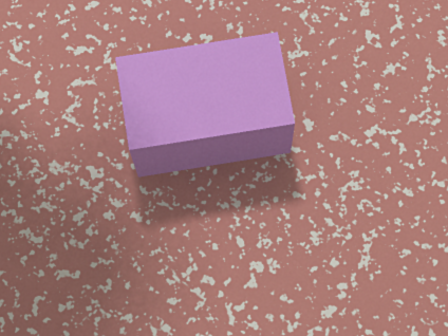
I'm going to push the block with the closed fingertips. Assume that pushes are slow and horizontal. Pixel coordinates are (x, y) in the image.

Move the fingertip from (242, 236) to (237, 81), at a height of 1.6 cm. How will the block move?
It slides, and turns counterclockwise by about 50° (seen from above).
